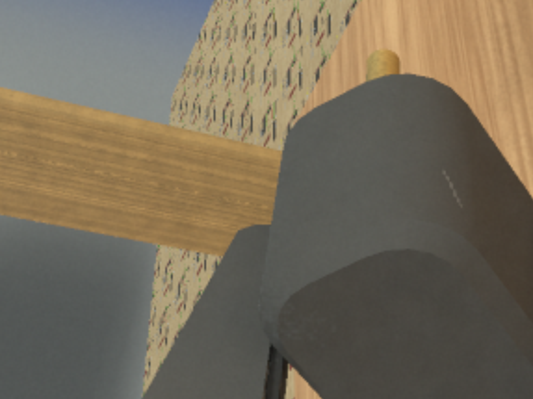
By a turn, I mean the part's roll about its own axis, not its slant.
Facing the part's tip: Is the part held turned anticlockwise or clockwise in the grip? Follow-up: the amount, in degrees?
30 degrees clockwise
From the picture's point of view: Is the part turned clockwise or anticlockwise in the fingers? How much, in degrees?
30 degrees anticlockwise
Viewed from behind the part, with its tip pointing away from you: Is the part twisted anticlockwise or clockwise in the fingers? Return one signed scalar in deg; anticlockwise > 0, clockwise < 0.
30
